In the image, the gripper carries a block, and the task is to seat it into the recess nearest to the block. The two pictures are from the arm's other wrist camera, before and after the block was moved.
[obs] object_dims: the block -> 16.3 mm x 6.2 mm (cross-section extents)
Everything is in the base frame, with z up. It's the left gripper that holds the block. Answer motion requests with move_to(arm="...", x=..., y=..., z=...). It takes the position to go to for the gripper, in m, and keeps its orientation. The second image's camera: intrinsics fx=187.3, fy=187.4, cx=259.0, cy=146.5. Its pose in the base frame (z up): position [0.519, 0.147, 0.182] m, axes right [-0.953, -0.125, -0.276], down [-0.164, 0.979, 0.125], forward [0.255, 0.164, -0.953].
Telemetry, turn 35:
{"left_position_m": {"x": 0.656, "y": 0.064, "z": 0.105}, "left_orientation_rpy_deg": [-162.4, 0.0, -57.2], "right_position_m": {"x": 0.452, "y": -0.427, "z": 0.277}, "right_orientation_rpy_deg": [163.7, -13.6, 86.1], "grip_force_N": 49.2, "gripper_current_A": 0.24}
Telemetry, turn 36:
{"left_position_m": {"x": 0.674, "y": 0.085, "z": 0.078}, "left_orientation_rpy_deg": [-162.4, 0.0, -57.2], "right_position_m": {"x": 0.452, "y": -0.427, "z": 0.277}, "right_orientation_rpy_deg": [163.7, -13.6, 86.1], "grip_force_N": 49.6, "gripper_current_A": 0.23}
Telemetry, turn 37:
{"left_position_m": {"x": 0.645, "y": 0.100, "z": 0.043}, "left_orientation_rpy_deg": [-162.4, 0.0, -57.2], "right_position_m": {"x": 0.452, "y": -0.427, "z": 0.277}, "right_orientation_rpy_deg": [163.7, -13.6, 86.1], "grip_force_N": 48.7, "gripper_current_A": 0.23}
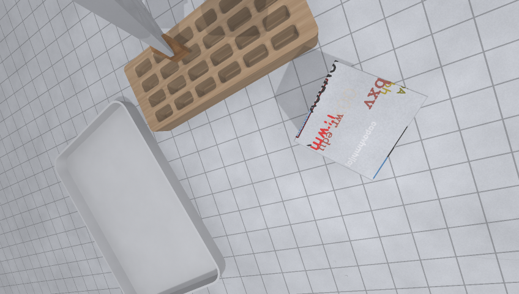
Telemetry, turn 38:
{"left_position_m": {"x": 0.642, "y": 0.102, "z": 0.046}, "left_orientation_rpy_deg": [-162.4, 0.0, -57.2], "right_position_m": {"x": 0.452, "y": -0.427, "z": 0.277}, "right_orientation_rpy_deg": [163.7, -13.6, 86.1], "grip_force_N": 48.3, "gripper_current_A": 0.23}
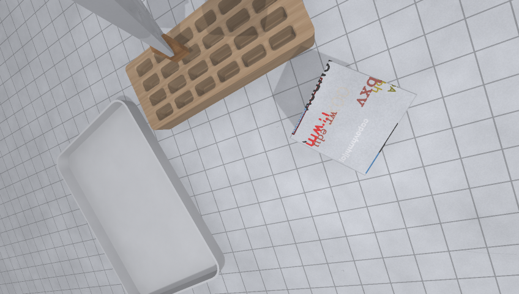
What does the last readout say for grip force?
48.3 N
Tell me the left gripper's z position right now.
0.046
